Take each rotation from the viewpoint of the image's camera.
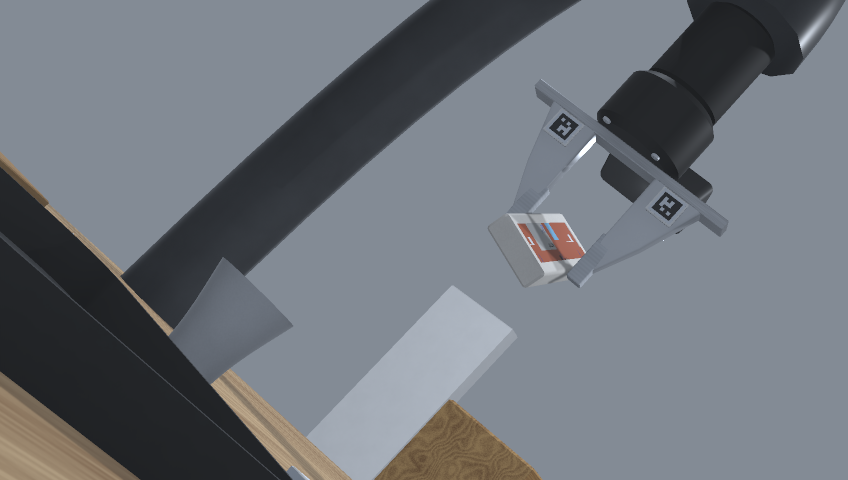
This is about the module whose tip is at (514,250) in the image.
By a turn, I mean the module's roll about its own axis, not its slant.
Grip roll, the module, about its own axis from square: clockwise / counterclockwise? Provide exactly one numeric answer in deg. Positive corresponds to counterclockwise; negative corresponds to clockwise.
-19
